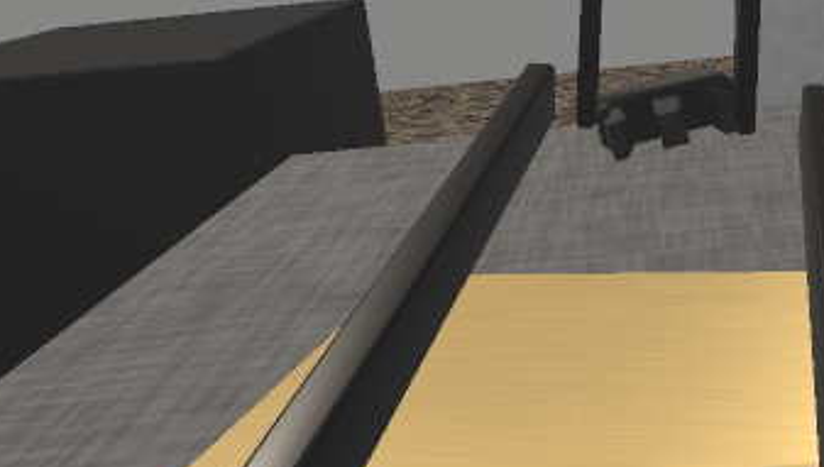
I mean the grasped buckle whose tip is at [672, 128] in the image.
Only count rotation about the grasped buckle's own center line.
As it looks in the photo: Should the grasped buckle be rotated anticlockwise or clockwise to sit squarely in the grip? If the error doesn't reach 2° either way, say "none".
clockwise

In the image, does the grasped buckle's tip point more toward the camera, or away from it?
toward
